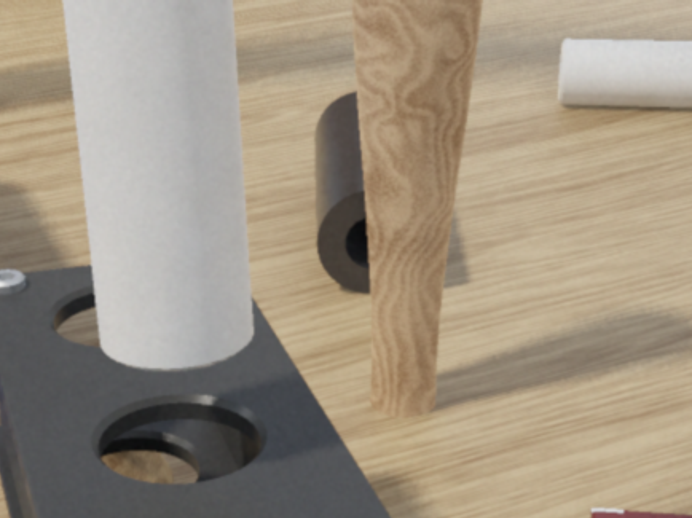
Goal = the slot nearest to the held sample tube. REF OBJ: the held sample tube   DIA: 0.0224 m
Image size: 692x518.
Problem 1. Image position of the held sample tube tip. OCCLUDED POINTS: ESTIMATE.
x=177, y=341
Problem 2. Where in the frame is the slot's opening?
x=179, y=436
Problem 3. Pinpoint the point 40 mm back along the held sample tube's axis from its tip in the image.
x=154, y=73
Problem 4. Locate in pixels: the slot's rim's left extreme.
x=97, y=440
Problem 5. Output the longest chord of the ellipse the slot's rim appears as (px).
163 px
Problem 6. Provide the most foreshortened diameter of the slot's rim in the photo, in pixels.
82 px
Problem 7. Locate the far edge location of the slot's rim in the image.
x=177, y=397
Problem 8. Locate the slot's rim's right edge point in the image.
x=260, y=433
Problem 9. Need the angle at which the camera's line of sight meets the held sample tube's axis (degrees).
66°
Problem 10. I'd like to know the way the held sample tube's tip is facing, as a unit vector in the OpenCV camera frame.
[0.08, 0.90, 0.43]
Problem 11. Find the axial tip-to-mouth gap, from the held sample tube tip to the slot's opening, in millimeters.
17.0 mm
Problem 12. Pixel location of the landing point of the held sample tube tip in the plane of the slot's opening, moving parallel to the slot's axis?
x=181, y=441
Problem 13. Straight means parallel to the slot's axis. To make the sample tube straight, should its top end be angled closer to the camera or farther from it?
It should be angled closer to the camera.
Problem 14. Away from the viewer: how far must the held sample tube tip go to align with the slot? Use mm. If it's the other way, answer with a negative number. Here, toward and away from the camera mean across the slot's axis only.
1.4
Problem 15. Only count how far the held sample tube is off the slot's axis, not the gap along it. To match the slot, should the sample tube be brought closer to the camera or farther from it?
Farther
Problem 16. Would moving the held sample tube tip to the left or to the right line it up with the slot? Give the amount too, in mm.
left, 0.3 mm
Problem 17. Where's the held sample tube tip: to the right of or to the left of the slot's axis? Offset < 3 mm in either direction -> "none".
none
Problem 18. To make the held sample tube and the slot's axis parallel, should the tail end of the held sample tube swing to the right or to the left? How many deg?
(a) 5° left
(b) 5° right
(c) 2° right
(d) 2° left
c
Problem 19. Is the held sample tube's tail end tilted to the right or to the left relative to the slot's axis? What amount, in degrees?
left, 2°
